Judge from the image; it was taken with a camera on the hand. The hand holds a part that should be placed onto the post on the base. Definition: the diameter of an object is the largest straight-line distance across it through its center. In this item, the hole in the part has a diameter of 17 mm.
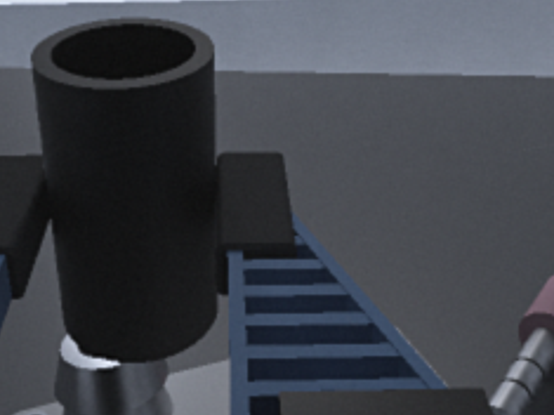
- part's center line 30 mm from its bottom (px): (128, 115)
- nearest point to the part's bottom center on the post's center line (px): (100, 303)
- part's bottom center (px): (141, 307)

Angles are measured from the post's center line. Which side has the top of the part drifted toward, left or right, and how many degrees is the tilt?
Right, 2.5°

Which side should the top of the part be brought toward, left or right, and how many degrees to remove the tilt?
Left, 2.5°

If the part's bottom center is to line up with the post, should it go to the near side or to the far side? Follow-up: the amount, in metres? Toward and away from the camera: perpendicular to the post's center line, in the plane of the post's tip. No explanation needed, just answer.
far side, 0.0032 m

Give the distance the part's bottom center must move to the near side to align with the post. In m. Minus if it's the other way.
-0.0032
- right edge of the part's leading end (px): (217, 295)
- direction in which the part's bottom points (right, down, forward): [0.00, 0.91, 0.42]
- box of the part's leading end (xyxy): [63, 259, 218, 364]
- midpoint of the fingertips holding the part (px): (136, 175)
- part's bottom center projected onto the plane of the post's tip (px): (146, 345)
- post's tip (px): (106, 340)

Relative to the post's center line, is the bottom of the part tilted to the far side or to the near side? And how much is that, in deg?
far side, 10.6°

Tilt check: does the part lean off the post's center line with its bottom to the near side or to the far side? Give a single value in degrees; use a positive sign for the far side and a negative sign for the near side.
10.6
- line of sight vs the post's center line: 58.0°
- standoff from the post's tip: 0.0060 m
